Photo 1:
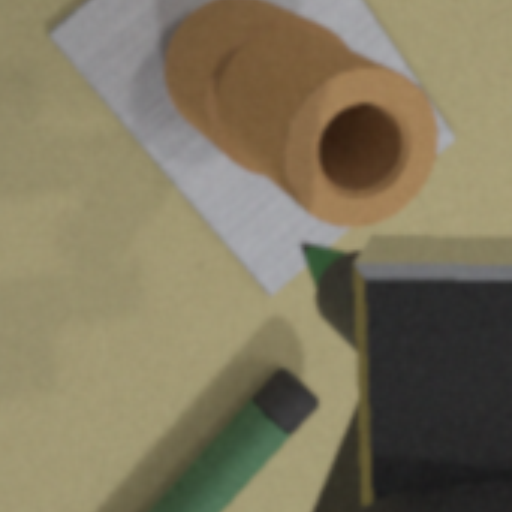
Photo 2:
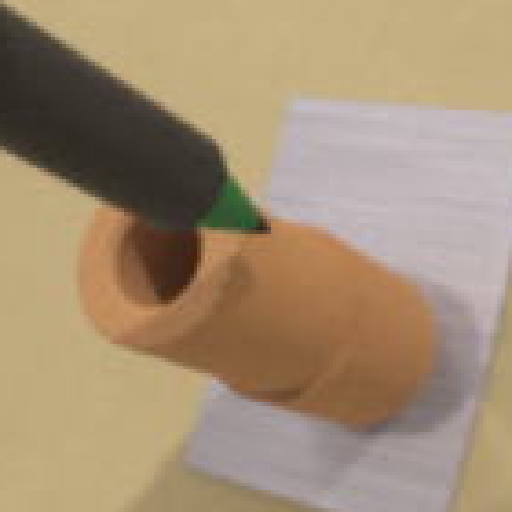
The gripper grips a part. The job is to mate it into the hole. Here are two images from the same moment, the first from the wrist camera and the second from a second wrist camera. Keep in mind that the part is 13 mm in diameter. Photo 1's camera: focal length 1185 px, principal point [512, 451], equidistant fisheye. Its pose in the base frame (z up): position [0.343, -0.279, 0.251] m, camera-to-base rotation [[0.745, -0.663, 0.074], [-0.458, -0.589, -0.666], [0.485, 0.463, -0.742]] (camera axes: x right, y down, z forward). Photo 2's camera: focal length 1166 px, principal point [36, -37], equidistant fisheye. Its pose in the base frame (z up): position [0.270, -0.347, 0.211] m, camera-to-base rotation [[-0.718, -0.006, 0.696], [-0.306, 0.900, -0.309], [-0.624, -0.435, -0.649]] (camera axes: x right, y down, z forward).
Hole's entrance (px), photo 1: [363, 148]
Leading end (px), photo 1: [303, 245]
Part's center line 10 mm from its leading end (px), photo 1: [326, 265]
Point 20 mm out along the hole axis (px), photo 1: [414, 182]
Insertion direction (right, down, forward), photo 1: [-0.48, -0.46, 0.74]
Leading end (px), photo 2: [266, 230]
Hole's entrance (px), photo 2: [152, 255]
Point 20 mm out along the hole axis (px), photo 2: [68, 217]
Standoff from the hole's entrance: 0.0002 m
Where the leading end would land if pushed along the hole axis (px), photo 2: [267, 230]
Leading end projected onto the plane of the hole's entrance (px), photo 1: [303, 245]
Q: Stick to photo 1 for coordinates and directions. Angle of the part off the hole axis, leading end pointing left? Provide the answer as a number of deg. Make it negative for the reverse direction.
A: 1
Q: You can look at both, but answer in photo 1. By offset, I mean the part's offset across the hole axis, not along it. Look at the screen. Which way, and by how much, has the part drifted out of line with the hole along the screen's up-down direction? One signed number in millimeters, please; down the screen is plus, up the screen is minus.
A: +14.7 mm
